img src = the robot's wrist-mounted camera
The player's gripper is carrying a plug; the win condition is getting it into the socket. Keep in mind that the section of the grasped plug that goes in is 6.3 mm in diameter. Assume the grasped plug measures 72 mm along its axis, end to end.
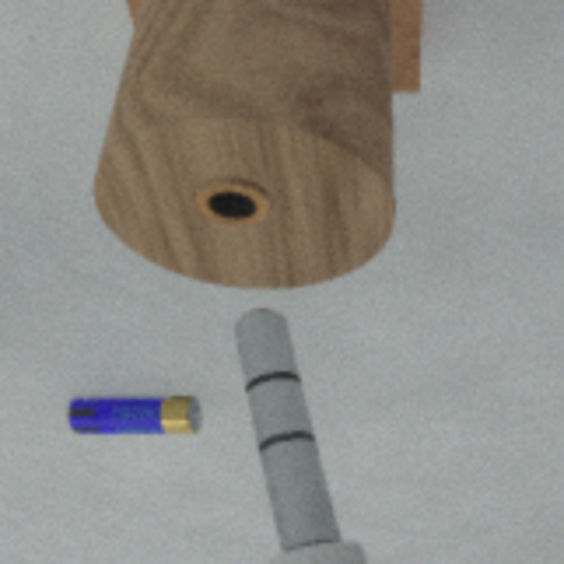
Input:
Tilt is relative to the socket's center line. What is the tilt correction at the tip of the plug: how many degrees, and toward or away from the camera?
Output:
4° toward the camera
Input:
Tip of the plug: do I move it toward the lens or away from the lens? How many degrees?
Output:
Toward the lens, 4°
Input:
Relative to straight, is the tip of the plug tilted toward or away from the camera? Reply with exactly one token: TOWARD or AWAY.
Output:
AWAY
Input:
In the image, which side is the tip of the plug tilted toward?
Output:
Left
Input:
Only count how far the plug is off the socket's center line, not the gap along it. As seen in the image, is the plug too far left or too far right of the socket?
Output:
Too far right
